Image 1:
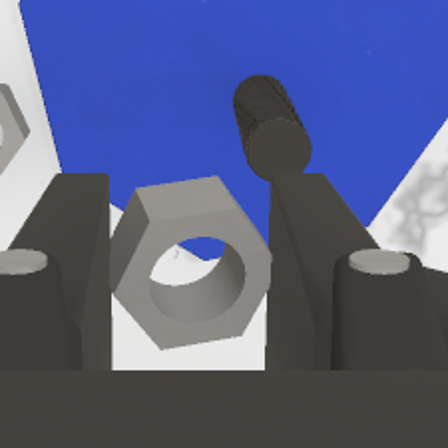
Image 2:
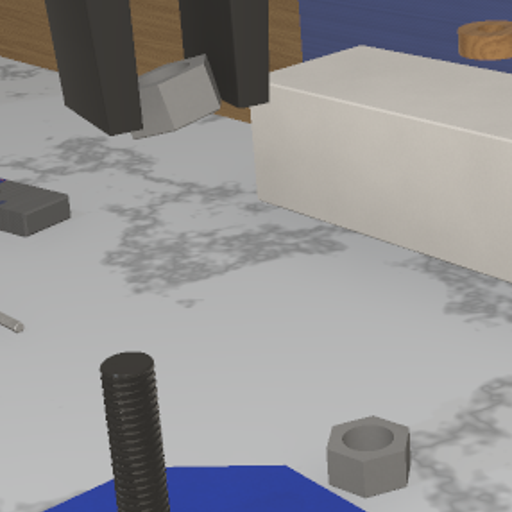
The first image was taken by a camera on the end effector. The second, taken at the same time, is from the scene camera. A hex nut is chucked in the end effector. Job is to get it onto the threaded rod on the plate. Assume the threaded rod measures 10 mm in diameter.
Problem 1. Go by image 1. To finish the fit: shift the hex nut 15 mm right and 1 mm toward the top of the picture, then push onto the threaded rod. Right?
No. Tilt the hex nut's back end 12° left and 10° toward the top of the picture, pivoting on its leading end. Then make that move, and slide it straight on.
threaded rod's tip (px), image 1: (278, 151)
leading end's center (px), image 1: (180, 244)
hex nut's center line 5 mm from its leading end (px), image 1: (190, 265)
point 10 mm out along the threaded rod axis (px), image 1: (285, 168)
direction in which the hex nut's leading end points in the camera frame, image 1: [-0.21, -0.49, 0.84]
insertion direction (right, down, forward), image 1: [0.00, -0.34, 0.94]
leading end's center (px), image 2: (178, 119)
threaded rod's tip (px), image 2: (126, 362)
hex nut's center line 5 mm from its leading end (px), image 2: (168, 92)
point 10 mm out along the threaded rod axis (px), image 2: (120, 311)
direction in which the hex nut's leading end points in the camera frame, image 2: [0.34, 0.92, 0.22]
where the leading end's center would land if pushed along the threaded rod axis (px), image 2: (200, 339)
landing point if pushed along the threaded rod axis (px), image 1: (178, 156)
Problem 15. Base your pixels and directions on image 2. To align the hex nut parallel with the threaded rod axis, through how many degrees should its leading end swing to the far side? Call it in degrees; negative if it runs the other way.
6
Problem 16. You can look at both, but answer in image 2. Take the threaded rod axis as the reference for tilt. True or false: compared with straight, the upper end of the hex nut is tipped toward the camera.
False
